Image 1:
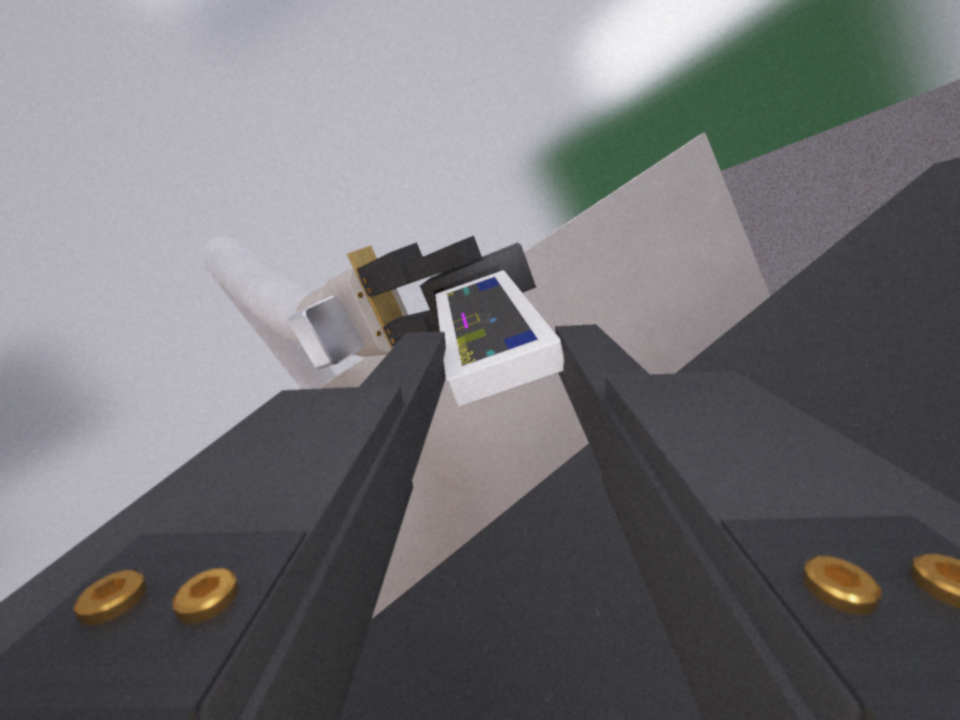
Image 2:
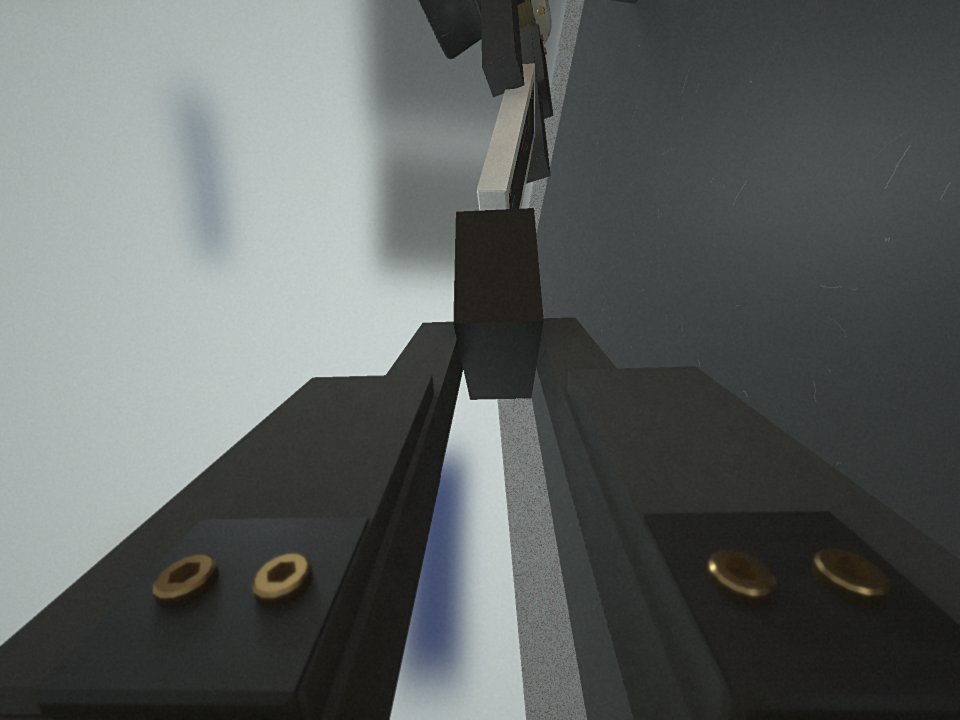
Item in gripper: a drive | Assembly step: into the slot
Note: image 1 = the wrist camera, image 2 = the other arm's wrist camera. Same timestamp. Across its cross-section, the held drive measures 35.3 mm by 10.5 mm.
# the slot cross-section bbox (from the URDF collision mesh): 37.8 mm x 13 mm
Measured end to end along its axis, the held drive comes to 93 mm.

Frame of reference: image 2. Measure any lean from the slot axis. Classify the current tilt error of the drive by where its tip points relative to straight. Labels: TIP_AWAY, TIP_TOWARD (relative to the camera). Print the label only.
TIP_TOWARD

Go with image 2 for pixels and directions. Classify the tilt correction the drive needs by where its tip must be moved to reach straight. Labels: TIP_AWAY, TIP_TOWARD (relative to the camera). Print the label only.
TIP_AWAY

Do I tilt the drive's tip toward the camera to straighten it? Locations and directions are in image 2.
No.

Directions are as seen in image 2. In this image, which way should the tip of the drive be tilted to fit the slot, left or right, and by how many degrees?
Right, 10 degrees

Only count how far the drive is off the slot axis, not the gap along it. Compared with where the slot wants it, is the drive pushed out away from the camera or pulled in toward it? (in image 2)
Pushed out

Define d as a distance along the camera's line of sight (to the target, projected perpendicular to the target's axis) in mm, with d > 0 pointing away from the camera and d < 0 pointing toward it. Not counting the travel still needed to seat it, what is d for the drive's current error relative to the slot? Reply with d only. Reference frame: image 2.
2.8

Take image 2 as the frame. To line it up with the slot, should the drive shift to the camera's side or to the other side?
the camera's side
